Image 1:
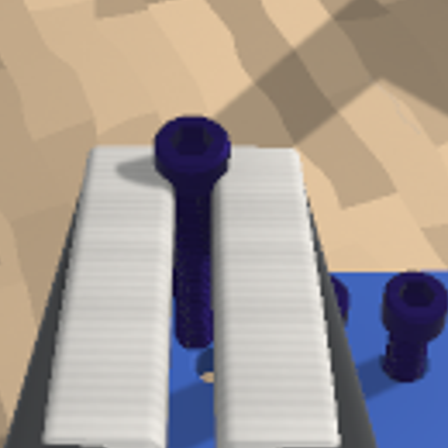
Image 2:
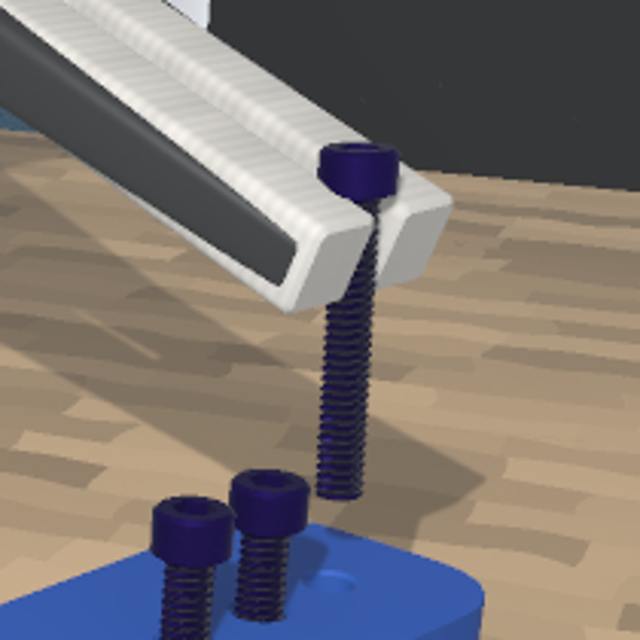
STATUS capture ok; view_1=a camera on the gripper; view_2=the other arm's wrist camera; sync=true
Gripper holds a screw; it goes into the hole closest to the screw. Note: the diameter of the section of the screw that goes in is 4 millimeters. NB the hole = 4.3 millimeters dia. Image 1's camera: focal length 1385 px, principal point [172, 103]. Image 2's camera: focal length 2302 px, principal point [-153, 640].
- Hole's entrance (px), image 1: [215, 363]
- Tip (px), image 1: [195, 334]
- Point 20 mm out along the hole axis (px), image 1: [219, 231]
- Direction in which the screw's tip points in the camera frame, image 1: [0.02, 0.68, 0.74]
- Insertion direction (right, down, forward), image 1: [0.00, 0.72, 0.70]
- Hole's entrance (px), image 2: [329, 581]
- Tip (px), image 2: [338, 494]
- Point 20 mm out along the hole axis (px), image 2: [353, 344]
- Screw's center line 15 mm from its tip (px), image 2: [349, 313]
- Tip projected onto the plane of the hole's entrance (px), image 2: [330, 570]
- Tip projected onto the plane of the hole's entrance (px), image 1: [194, 374]
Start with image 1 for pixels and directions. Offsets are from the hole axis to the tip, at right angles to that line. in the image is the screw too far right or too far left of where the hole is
too far left
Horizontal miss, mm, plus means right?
-2 mm
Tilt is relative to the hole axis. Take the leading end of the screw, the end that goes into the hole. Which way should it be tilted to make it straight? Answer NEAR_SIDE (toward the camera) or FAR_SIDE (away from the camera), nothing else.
NEAR_SIDE
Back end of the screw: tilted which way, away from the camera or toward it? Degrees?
Toward the camera, 3°
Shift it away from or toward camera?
Away
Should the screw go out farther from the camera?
Yes
